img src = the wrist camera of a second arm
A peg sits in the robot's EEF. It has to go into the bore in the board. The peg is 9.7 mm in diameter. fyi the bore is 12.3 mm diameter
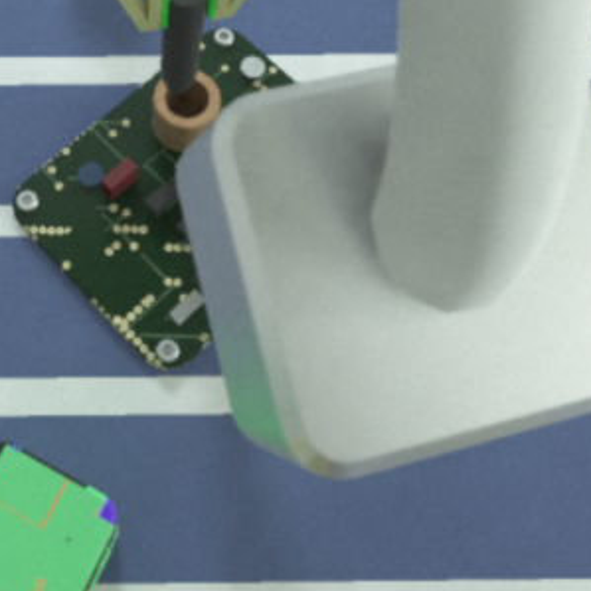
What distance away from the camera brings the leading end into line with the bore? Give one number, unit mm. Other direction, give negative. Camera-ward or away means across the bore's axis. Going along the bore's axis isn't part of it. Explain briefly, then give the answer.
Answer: Leading end at (177, 82), bore at (187, 97)
Gap along the axis ≈ 7.5 mm
Pushed straight in, it lands at (176, 95)
Its miss has a component of 1.2 px farther from the camera
Scale that way ≈ 3.28 px/mm
Offset = 1.2 / 3.28 = 0.4 mm
Answer: -0.4
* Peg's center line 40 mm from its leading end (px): (185, 1)
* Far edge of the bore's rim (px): (189, 78)
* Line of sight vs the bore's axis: 27°
